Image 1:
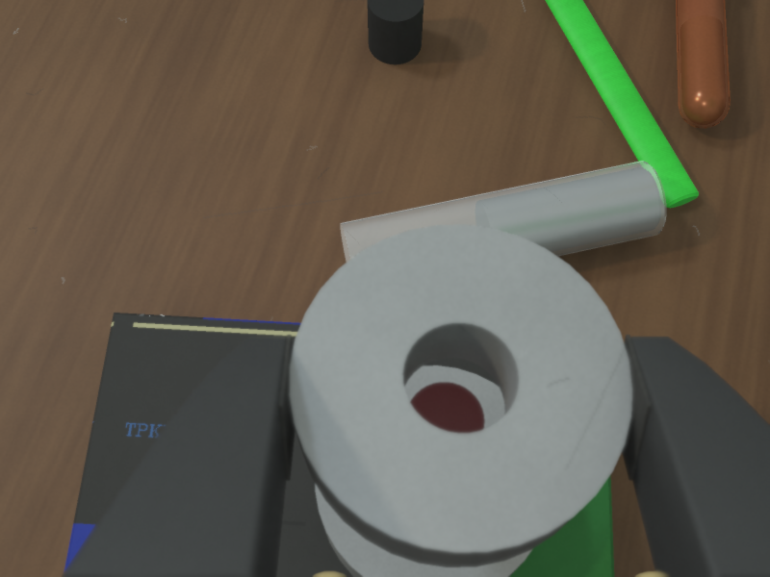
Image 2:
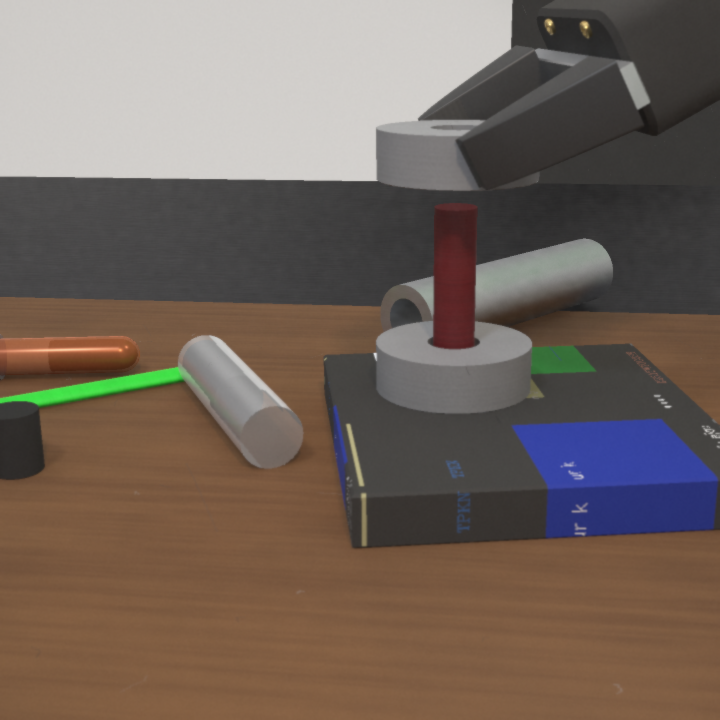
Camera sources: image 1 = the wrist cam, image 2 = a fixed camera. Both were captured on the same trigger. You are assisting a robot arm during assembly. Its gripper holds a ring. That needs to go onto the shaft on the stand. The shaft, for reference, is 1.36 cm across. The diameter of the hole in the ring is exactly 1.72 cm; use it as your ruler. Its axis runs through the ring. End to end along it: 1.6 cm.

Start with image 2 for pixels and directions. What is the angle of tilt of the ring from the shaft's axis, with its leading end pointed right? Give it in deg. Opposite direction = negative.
0
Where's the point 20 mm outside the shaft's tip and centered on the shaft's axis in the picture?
[456, 142]
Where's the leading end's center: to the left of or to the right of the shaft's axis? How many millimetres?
0.3 mm right
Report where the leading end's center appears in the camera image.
[457, 179]
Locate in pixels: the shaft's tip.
[455, 206]
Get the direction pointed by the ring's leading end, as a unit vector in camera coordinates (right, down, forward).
[0.01, 0.96, 0.29]
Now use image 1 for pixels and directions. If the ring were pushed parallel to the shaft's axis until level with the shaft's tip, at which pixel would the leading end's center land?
[449, 422]
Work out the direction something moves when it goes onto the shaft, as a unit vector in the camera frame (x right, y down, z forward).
[0.00, 0.41, 0.91]
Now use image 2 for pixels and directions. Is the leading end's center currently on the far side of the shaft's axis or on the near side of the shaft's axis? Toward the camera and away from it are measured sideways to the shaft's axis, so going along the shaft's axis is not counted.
Far side
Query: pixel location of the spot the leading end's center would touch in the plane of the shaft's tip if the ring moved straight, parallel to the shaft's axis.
[456, 206]
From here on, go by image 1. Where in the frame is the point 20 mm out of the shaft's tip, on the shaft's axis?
[452, 382]
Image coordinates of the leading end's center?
[452, 407]
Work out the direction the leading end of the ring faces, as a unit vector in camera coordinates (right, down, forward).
[-0.01, 0.40, 0.92]
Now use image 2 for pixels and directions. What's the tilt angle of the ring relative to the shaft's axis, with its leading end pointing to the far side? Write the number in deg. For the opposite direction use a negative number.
-1
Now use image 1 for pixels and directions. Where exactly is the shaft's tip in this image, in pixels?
[445, 419]
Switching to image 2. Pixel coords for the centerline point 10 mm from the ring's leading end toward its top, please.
[457, 146]
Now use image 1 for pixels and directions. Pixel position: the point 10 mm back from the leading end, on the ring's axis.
[457, 388]
